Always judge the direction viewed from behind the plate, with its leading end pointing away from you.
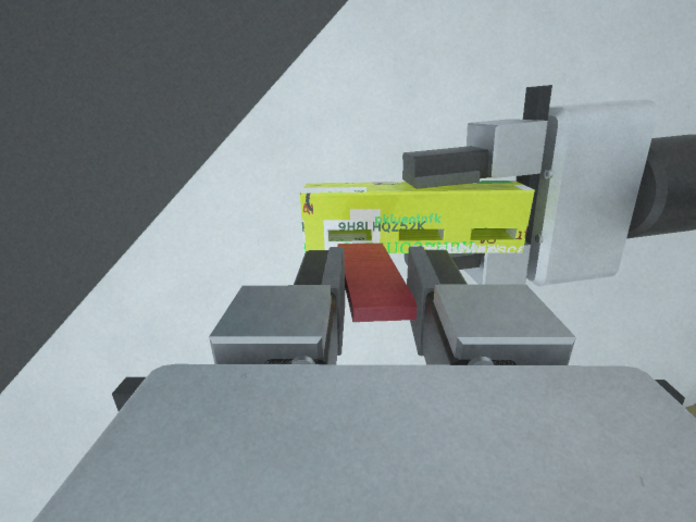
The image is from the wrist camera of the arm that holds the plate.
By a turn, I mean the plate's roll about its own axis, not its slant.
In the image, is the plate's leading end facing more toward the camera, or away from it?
away
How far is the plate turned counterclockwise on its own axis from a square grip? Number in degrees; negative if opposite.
-3
